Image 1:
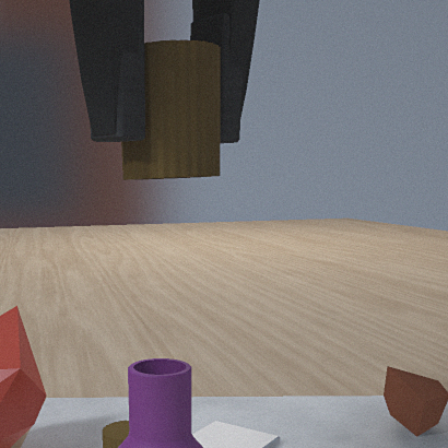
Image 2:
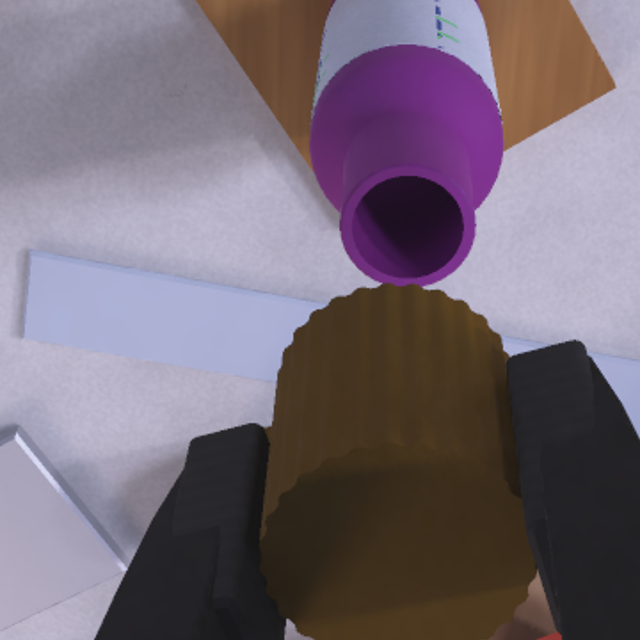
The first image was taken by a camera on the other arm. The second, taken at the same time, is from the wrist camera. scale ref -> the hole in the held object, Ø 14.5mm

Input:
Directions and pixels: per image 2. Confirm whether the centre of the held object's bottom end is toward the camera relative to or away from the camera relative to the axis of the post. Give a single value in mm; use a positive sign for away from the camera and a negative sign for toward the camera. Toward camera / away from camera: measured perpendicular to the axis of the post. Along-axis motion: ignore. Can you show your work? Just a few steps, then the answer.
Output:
Image 2: leading end at [395, 388], post at [407, 228]
Image 1: leading end at [171, 178], post at [159, 366]
Let g be the gap along the axis, d the offset away from image 2's camera, and s the offset to the right in image 2
s ≈ -1.2 mm
In image 2 it looks 12.5 mm out along the axis: 0.41 g + 0.91 d + 0.01 s = 12.5
In image 1 it looks 36.2 mm out along the axis: 0.96 g + 0.26 d - 0.12 s = 36.2
Solving: g = 38.5 mm, d = -3.6 mm
=> -3.6

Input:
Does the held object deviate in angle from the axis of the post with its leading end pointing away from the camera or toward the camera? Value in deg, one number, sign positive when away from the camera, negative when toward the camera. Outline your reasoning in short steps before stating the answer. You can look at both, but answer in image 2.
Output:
Leading end at [395, 388]
20 mm back along its center line: [398, 542]
If it were straight, that would be at [395, 537]
The difference has a component of 5.9 px away from the camera
At about 12.1 px/mm, that's 5.9 / 12.1 = 0.5 mm
Its tail end leans asin(0.5 / 20) = 1° that way, so its leading end points toward the camera
=> -1

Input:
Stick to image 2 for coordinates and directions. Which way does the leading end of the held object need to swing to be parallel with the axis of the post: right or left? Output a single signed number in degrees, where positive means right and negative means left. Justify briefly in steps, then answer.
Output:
Leading end at [395, 388]
20 mm back along its center line: [398, 542]
If it were straight, that would be at [395, 537]
The difference has a component of 3.2 px right
At about 14.85 px/mm, that's 3.2 / 14.85 = 0.2 mm
Its tail end leans asin(0.2 / 20) = 1° that way, so its leading end points left
=> 1

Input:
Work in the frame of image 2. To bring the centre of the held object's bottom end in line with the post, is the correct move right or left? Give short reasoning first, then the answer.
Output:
Leading end at [395, 388], post at [407, 228]
Gap along the axis ≈ 38.6 mm
Pushed straight on, it lands at [395, 195]
Its miss has a component of 11.7 px left
Scale that way ≈ 9.88 px/mm
Offset = 11.7 / 9.88 = 1.2 mm
=> Right
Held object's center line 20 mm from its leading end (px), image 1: [168, 62]
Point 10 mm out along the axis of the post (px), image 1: [159, 321]
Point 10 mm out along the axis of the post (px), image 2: [408, 270]
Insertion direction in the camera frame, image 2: [0.00, -0.50, 0.86]
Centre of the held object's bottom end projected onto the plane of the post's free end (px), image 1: [171, 370]
